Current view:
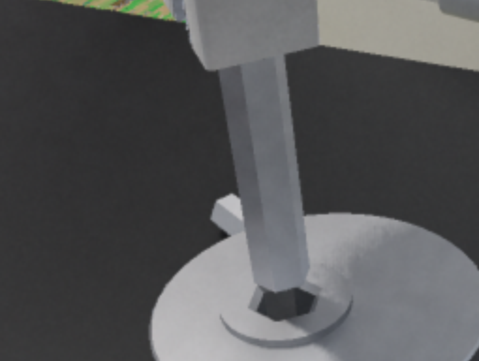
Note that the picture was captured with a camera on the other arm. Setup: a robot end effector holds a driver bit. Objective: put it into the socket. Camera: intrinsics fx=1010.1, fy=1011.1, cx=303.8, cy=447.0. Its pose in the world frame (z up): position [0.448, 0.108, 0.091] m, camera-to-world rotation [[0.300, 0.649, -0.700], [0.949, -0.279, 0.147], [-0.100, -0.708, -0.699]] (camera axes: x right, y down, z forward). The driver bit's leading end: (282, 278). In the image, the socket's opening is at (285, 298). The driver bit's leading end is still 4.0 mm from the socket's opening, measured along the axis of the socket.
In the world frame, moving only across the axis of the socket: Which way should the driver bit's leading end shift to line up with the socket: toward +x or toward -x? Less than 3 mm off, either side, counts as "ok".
ok
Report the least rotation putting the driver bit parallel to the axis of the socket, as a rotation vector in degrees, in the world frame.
[0, 1, 0]
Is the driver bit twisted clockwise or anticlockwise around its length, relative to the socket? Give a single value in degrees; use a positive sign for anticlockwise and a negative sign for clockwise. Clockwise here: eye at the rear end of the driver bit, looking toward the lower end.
0
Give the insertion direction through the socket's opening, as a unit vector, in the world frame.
[0.00, 0.00, -1.00]
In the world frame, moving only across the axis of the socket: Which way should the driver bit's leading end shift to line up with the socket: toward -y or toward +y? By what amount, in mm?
0 mm
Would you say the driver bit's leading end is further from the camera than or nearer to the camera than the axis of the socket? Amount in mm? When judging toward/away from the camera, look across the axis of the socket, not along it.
0 mm
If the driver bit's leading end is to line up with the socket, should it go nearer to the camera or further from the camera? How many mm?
0 mm
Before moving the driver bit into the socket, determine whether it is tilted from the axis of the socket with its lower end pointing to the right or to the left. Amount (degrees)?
0 deg
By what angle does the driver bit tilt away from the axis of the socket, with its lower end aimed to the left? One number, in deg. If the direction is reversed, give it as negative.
0
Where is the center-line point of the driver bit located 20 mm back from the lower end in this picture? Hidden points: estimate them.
(266, 169)
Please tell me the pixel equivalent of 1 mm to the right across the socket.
5.9
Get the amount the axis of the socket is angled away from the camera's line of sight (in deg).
54
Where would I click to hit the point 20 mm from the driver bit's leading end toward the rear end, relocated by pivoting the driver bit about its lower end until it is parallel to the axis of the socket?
(267, 170)
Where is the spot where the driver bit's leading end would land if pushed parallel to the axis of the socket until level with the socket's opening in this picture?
(285, 297)
